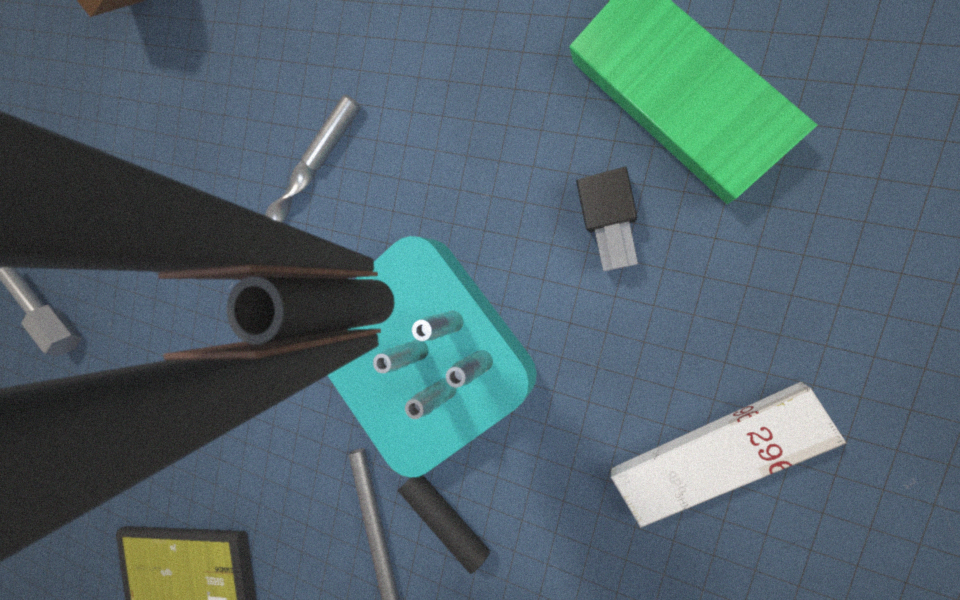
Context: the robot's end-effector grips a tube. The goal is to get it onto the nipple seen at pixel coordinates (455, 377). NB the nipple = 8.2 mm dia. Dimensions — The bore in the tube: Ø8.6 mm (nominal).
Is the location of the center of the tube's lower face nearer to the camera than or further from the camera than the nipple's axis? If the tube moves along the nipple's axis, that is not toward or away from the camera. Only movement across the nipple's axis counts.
Further
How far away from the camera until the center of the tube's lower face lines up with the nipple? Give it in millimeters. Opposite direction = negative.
-4
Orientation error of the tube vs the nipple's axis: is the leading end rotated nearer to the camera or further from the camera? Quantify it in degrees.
Further, 2 deg
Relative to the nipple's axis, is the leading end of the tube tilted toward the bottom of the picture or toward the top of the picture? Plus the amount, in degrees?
Down, 1 deg
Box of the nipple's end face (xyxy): [445, 367, 465, 387]
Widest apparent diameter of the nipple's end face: 21 px
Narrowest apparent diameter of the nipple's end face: 19 px
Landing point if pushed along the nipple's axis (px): [417, 296]
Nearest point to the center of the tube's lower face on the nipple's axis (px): [420, 398]
